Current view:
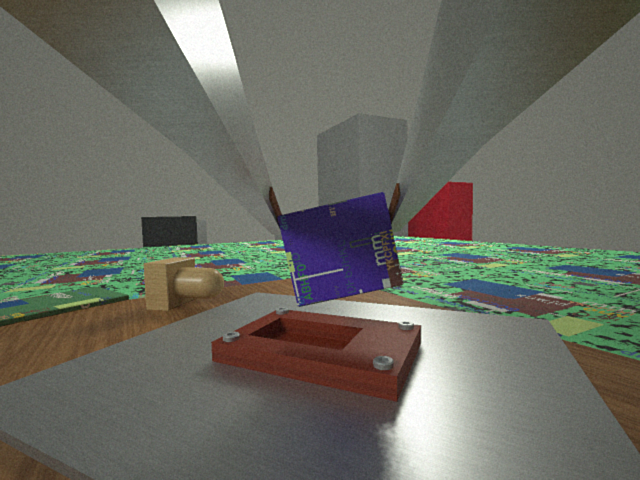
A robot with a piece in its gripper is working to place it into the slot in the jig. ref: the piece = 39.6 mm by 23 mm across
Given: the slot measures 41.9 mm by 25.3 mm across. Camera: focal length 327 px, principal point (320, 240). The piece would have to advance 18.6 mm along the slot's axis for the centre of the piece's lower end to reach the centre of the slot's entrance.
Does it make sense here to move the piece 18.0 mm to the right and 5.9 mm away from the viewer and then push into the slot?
No. That move goes the wrong way. Swing the piece's tail end 11° to the right and 2° toward the viewer, pivoting on its leading end. Turn it 23° clockwise, as seen from its tail end. Move the piece 18.0 mm to the left and 5.9 mm away from the viewer. Then slide it straight in.
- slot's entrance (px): (306, 331)
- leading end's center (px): (349, 290)
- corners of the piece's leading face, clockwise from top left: (305, 294), (392, 276), (402, 285), (299, 307)
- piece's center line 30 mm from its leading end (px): (333, 217)
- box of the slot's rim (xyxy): [247, 317, 363, 350]
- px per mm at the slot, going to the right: 2.4
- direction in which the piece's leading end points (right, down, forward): [0.22, 0.98, 0.03]
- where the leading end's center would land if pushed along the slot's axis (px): (350, 335)
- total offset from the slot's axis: 18.9 mm
